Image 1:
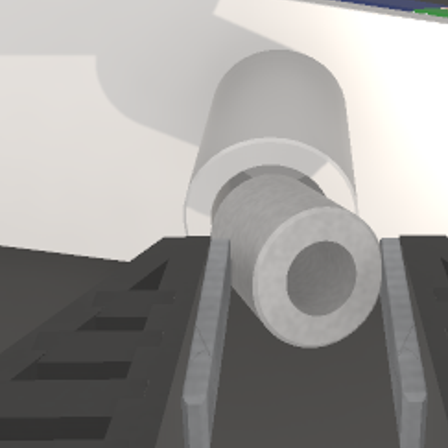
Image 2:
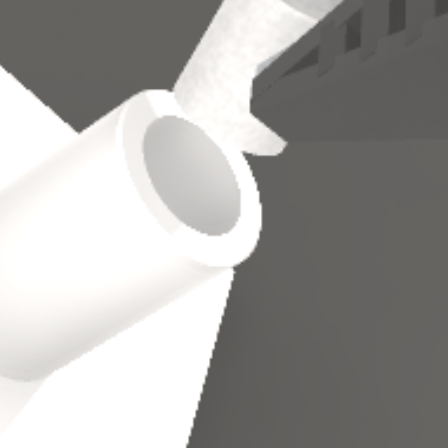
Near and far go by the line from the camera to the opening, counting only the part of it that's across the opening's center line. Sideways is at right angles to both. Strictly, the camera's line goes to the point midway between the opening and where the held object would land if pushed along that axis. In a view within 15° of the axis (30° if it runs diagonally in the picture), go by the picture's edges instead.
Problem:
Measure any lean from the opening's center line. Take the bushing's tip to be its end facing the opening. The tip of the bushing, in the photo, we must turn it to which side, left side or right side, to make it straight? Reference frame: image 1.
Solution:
right
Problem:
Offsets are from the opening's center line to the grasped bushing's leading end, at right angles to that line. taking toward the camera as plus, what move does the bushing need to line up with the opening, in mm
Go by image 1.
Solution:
-3.5 mm
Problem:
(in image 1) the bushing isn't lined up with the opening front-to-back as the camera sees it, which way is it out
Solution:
forward, toward the camera
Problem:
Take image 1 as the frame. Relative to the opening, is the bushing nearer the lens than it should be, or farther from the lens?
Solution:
Nearer
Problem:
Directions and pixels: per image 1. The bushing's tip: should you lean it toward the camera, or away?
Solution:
toward
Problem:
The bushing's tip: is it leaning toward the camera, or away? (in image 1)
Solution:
away
